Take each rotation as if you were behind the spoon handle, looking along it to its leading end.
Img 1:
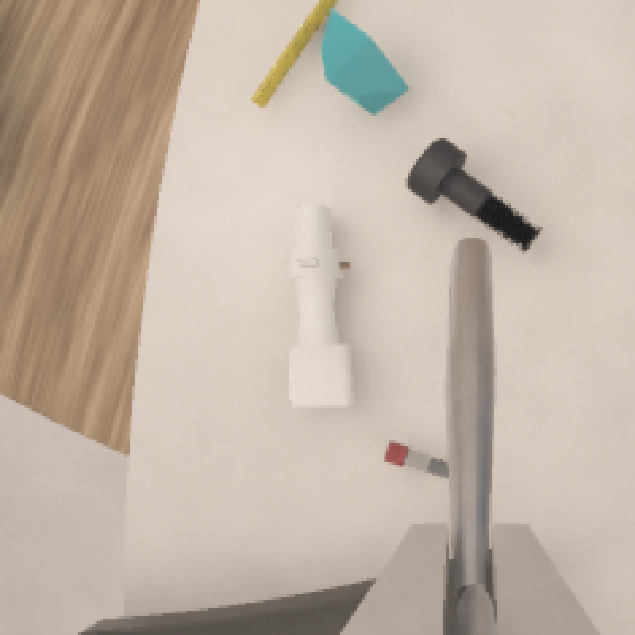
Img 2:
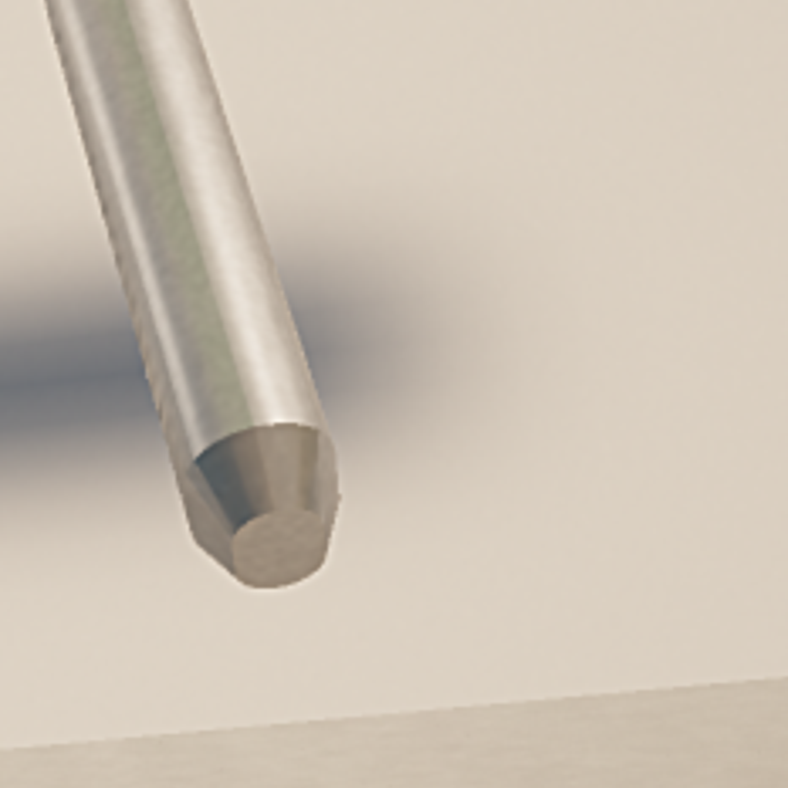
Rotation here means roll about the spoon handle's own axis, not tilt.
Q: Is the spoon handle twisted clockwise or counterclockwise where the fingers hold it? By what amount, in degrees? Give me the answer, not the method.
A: 10 degrees clockwise
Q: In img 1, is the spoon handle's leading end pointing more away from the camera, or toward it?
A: Away
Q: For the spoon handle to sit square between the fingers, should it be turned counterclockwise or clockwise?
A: Counterclockwise
